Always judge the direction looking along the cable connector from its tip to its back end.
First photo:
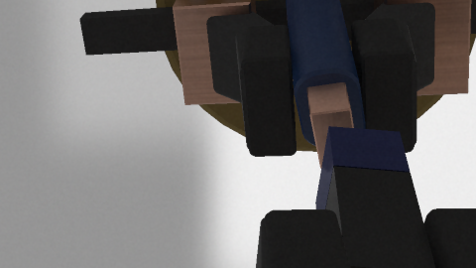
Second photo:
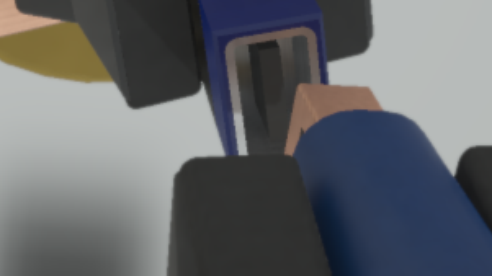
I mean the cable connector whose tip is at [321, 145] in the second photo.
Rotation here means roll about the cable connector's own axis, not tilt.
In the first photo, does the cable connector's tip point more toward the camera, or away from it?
toward
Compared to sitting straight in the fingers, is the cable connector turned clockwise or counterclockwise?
counterclockwise
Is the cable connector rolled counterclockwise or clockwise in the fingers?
counterclockwise
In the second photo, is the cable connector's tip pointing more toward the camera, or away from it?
away
